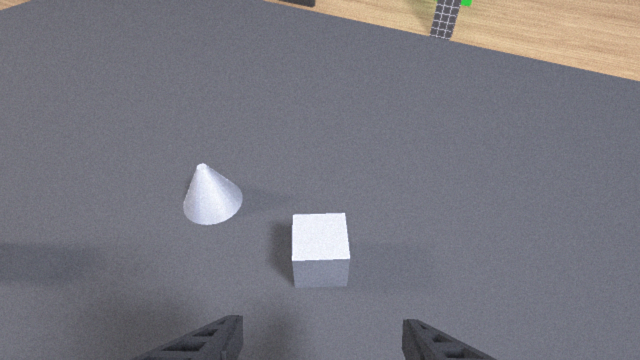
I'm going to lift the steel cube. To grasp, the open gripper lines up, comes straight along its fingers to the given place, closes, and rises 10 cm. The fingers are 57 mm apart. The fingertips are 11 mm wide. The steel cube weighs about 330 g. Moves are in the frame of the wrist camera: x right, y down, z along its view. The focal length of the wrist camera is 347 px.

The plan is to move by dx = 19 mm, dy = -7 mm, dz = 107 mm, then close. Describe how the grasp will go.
A finger hits the steel cube on the way in.

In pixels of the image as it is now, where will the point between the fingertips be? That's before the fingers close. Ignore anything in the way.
[350, 250]

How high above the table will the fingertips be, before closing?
19 mm

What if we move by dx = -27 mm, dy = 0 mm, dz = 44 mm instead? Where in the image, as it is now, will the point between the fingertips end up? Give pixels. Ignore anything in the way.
[267, 292]

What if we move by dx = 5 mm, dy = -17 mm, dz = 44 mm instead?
[331, 256]
